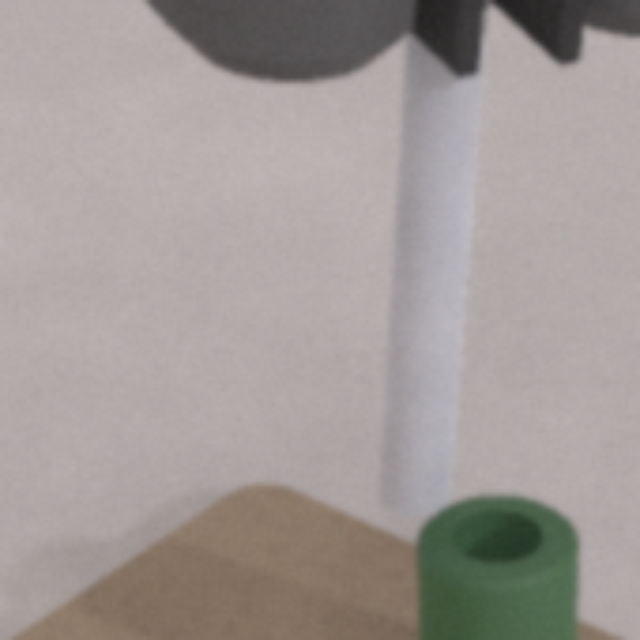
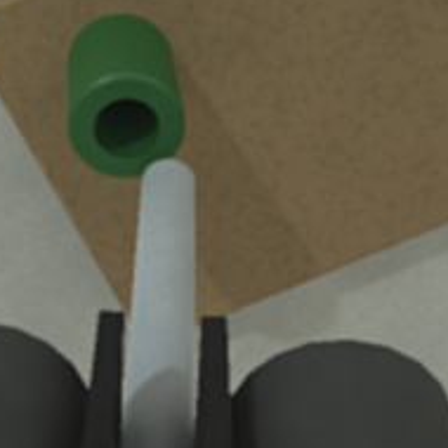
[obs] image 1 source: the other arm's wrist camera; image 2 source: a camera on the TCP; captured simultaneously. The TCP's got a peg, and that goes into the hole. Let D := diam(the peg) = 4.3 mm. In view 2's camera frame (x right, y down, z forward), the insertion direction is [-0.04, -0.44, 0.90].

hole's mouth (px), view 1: (497,536)
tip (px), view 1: (413,495)
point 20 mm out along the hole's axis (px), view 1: (495,233)
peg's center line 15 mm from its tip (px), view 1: (429,266)
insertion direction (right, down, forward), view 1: [0.03, 0.77, 0.63]
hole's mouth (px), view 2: (126,128)
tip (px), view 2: (168,182)
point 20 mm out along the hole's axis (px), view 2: (139,263)
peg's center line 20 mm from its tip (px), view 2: (162,329)
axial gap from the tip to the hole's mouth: 1.3 mm
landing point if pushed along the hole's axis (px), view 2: (167,175)
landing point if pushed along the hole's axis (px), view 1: (414,513)

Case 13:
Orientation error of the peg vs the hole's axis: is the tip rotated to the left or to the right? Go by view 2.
right

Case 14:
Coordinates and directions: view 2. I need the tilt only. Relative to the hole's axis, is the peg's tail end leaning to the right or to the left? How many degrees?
5 deg left

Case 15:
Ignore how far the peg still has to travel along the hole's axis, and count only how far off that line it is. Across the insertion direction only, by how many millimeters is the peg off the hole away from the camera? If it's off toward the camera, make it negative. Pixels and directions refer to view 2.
+4.7 mm
